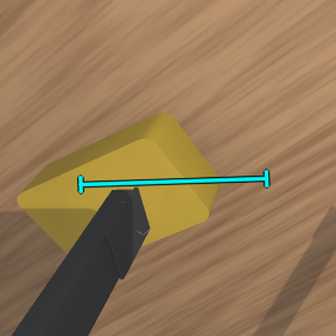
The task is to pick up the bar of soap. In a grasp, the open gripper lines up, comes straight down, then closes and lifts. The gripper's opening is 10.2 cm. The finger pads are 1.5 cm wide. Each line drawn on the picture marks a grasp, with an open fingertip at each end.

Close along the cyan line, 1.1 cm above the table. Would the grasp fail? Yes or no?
Yes
